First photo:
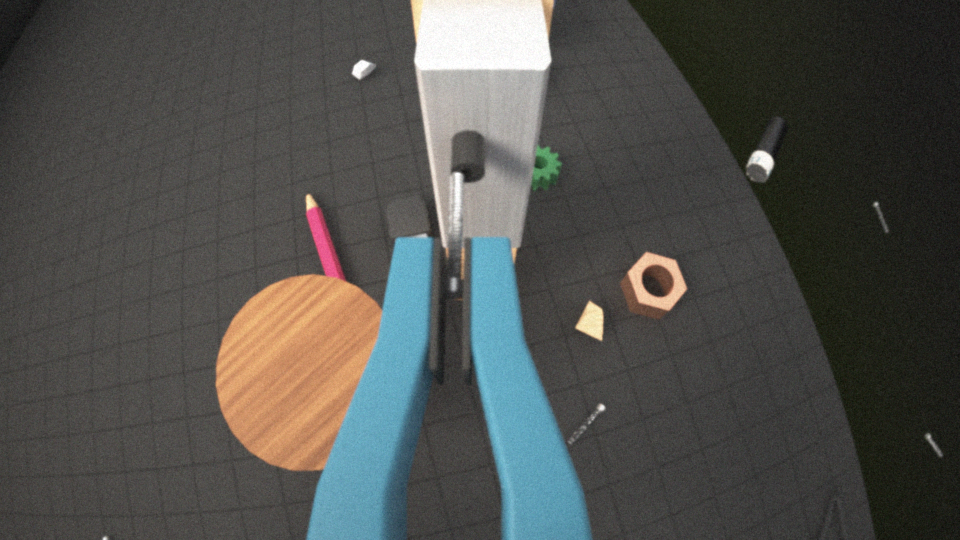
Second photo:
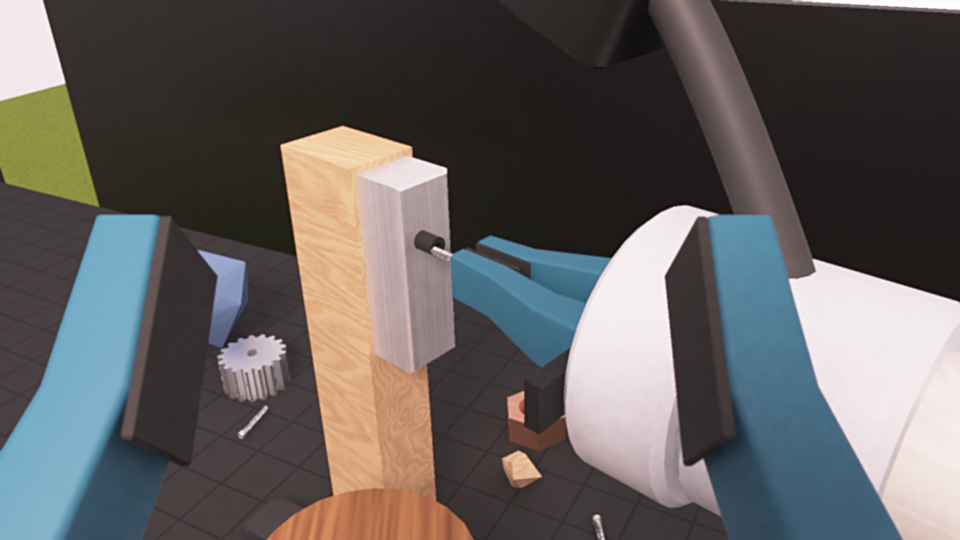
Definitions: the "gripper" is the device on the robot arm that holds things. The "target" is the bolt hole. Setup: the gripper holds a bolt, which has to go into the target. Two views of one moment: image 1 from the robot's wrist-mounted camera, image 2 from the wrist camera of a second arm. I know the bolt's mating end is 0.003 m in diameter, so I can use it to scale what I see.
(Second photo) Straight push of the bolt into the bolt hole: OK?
No. Move the bolt 1.9 mm toward the top of the picture and 1.5 mm to the far side. Then slide it straight in.
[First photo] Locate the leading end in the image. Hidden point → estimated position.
(457, 175)
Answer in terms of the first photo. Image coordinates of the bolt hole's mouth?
(467, 173)
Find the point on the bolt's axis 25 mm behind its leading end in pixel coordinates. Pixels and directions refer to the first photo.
(454, 284)
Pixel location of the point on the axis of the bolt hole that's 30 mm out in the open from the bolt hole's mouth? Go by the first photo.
(465, 307)
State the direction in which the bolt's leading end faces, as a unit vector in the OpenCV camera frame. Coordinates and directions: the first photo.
[0.00, -0.92, 0.40]
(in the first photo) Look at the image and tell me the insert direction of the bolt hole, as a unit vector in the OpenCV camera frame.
[0.00, -0.92, 0.40]
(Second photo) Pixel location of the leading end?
(433, 250)
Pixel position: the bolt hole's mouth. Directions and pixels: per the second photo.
(438, 246)
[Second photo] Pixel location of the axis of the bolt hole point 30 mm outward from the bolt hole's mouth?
(499, 271)
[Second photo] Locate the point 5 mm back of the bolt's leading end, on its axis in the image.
(443, 254)
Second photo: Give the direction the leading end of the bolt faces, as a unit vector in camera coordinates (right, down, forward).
[-0.73, -0.30, 0.61]
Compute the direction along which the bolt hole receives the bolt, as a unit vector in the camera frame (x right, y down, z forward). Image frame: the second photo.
[-0.73, -0.30, 0.61]
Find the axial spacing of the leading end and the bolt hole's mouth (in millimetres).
0.2 mm
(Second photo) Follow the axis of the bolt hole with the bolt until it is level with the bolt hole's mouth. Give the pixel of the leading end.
(433, 250)
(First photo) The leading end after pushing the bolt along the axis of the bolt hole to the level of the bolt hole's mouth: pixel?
(457, 175)
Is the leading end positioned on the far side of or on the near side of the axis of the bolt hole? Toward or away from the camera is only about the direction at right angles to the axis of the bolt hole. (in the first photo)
far side
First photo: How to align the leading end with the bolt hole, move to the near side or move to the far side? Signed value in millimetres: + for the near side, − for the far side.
0.8
